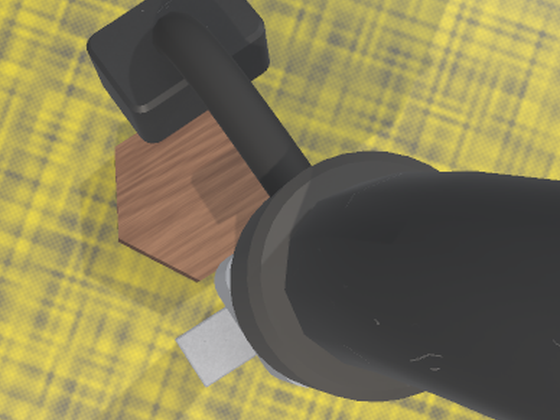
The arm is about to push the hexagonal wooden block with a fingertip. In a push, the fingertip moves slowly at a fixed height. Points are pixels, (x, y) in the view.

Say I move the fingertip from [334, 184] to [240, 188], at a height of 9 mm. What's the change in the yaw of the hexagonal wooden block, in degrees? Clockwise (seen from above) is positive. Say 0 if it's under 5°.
0
